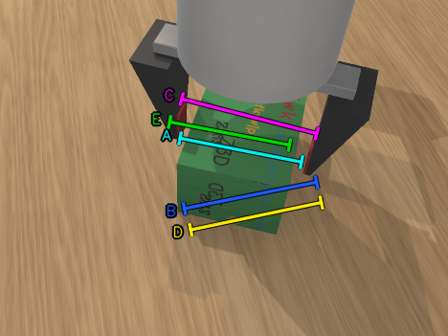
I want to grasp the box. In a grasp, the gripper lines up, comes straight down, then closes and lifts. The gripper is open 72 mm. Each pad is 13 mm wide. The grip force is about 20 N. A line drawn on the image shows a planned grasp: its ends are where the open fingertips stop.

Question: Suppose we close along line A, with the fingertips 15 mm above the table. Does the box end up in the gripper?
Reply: Yes.
